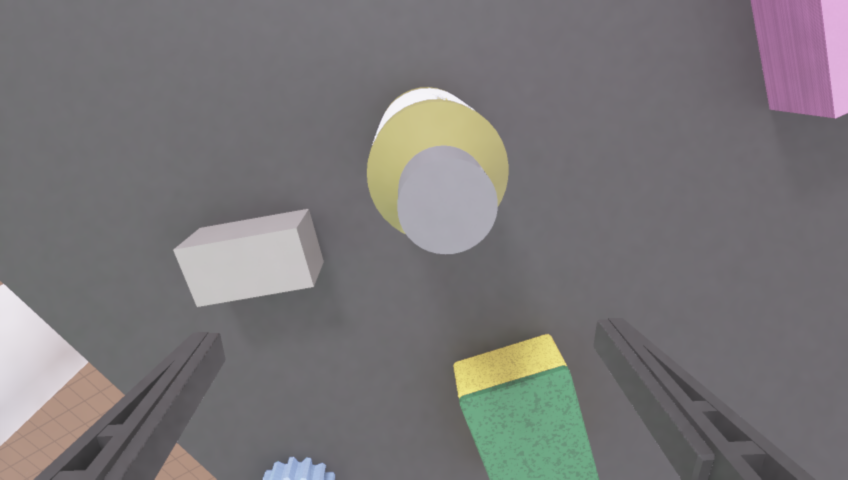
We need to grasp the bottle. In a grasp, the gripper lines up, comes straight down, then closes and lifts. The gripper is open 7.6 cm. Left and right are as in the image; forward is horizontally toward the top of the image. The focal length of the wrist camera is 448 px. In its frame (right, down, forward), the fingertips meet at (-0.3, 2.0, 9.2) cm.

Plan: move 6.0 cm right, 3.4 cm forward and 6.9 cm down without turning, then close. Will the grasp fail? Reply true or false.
true

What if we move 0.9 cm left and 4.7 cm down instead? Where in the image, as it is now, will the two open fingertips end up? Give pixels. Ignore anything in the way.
(253, 254) and (505, 246)

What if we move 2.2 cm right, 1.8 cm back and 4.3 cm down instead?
(357, 310) and (600, 302)

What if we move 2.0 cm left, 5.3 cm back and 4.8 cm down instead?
(241, 395) and (461, 386)

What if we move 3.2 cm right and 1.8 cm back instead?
(383, 412) and (720, 399)

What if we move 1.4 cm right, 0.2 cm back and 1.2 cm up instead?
(277, 389) and (689, 373)

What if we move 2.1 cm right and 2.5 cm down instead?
(343, 285) and (634, 276)

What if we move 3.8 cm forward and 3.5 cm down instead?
(251, 130) and (560, 125)

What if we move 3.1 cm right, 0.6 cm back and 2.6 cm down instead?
(383, 302) and (665, 293)
